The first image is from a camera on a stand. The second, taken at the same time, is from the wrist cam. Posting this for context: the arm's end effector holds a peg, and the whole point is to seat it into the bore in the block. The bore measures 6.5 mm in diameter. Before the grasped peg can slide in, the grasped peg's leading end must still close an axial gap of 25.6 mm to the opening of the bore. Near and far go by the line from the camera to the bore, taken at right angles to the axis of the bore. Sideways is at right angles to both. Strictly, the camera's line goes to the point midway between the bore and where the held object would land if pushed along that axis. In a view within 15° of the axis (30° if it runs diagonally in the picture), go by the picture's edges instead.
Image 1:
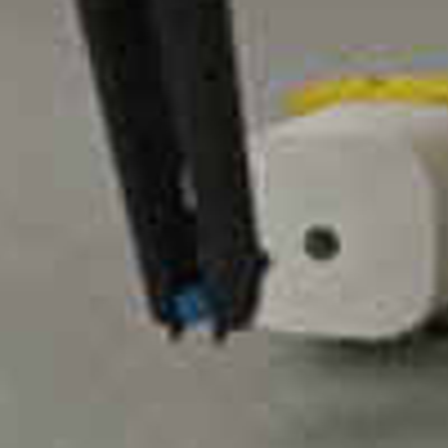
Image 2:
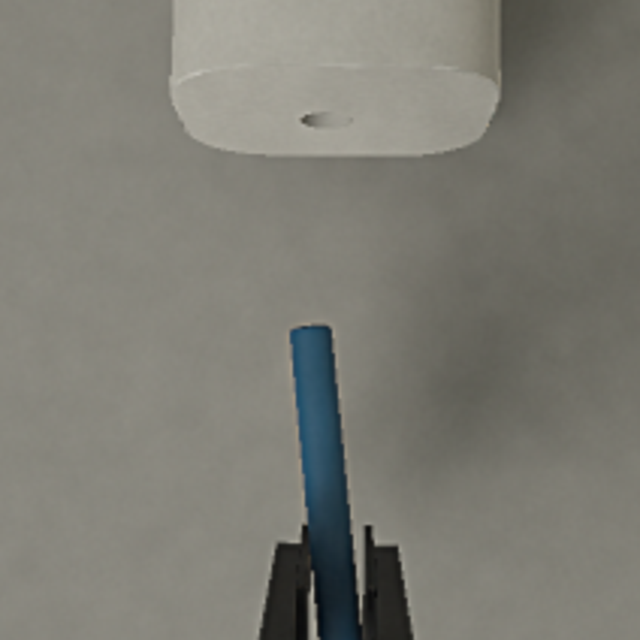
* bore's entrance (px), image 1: (321, 244)
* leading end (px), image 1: (258, 261)
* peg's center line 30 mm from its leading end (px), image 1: (208, 297)
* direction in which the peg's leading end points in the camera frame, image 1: [0.24, -0.11, 0.96]
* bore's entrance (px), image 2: (326, 120)
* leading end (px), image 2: (310, 327)
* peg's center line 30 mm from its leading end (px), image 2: (336, 594)
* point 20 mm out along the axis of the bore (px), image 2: (325, 282)
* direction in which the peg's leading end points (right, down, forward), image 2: [-0.09, -0.98, 0.19]
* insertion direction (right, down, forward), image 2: [0.02, -0.98, 0.19]
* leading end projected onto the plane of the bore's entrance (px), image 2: (313, 116)
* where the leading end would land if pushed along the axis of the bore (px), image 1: (312, 233)
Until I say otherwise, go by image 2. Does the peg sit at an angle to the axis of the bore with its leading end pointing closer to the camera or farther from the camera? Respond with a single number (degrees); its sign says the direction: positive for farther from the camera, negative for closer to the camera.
0
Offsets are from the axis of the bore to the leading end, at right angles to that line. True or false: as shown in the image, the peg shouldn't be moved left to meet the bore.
True
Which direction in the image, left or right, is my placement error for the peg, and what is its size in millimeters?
Left, 1.7 mm
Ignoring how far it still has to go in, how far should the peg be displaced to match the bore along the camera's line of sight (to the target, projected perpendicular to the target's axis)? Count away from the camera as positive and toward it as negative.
+1.7 mm
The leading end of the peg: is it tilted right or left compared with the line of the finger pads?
left
